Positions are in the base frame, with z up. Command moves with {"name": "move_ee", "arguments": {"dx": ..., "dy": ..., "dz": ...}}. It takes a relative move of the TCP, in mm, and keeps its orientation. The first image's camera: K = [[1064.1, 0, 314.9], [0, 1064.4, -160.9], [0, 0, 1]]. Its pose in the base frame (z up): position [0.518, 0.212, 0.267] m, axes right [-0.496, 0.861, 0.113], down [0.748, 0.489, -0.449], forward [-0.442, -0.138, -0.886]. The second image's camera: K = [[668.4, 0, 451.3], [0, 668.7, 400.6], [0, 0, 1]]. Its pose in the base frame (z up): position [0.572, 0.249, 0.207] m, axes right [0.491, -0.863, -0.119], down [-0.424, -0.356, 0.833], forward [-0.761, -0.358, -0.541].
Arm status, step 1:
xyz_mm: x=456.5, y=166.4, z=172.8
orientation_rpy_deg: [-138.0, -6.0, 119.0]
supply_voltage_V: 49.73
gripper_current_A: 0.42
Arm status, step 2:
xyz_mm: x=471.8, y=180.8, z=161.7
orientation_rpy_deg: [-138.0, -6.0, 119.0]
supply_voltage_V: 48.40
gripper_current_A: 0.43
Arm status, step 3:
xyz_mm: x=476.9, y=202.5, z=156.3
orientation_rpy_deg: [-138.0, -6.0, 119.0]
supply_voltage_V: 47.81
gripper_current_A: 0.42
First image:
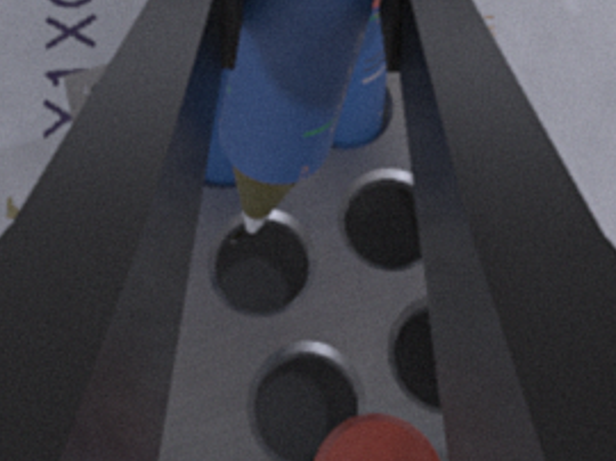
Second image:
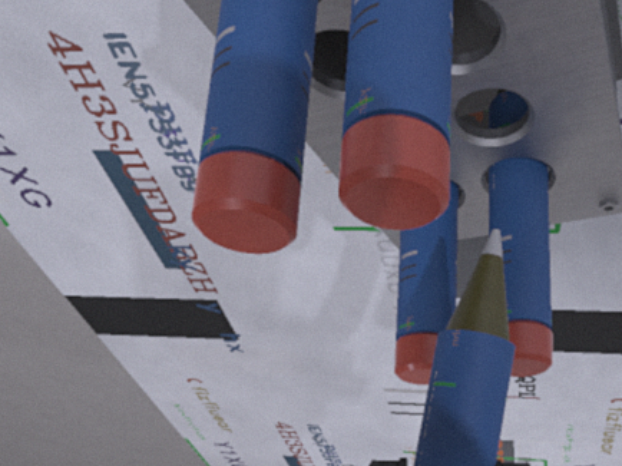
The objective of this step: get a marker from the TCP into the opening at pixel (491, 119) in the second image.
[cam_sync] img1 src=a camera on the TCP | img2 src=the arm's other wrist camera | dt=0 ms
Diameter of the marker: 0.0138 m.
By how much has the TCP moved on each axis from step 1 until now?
x=20.4, y=36.1, z=-16.5
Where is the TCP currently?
x=476.9, y=202.5, z=156.3
